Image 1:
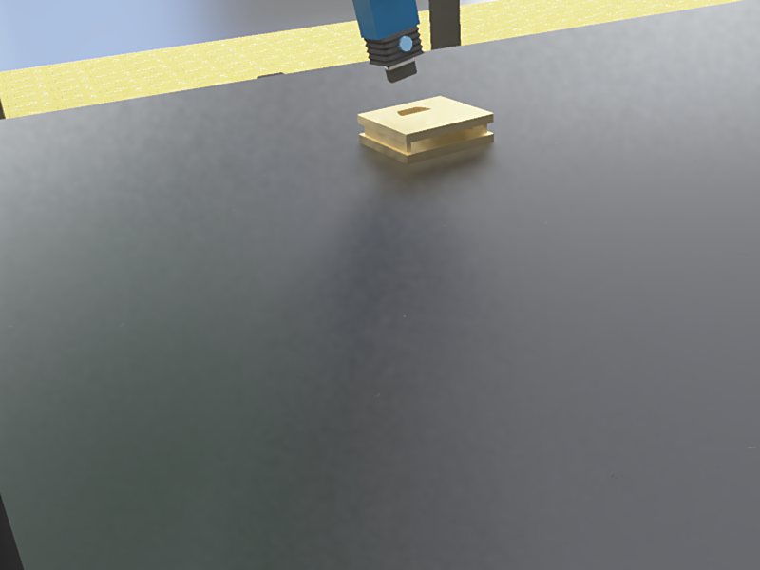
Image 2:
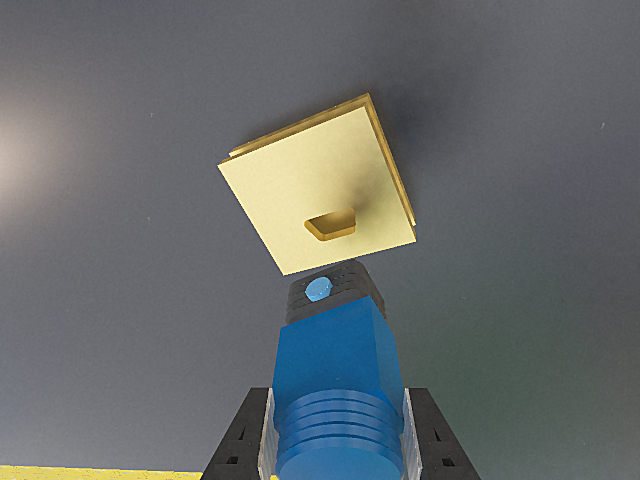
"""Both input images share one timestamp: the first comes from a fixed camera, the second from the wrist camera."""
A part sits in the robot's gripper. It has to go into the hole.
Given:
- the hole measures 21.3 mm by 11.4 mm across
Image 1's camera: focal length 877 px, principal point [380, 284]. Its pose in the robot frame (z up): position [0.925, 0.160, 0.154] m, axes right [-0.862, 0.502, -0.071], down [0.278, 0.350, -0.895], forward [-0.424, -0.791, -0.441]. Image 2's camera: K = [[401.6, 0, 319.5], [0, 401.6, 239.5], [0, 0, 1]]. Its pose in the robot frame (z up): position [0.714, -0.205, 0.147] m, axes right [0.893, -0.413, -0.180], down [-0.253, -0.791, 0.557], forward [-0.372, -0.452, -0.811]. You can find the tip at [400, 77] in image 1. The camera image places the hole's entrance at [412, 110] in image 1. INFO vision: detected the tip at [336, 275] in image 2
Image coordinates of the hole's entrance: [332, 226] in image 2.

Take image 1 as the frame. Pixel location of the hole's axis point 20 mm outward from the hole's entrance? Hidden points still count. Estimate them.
[410, 76]
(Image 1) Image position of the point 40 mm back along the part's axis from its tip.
[385, 9]
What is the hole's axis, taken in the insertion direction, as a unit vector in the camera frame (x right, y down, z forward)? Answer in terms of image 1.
[0.07, 0.89, 0.44]
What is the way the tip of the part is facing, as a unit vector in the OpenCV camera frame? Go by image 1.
[0.22, 0.86, 0.46]
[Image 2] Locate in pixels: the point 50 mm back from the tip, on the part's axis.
[338, 396]
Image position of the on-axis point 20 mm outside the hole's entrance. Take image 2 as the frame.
[323, 256]
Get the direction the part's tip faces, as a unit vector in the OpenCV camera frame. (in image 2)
[0.03, -0.55, 0.83]
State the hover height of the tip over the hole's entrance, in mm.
17.7 mm
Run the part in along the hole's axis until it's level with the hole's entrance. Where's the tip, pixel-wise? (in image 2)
[343, 247]
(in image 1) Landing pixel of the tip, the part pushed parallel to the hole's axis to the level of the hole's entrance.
[402, 107]
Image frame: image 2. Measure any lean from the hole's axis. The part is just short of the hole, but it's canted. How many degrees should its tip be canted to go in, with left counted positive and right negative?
-8.5°
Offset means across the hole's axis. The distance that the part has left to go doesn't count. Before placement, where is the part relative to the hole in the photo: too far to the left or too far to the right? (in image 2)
It's too far to the right.
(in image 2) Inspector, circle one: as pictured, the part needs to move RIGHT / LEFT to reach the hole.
Left
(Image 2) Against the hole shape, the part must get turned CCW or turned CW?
CW
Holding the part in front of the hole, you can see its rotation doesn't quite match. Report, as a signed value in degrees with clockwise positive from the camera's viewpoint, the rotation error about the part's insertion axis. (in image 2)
-2.8 degrees
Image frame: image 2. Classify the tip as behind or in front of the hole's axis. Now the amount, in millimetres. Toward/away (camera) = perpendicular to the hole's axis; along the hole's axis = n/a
behind, 8.6 mm
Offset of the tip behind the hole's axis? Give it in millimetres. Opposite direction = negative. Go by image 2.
+8.6
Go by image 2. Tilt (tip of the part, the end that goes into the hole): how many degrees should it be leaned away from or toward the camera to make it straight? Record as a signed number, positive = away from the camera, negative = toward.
-2.7°
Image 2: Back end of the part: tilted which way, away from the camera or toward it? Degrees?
Toward the camera, 2.7°
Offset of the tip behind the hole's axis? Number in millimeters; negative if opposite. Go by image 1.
+9.1
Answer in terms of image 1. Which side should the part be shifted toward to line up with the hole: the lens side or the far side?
the lens side
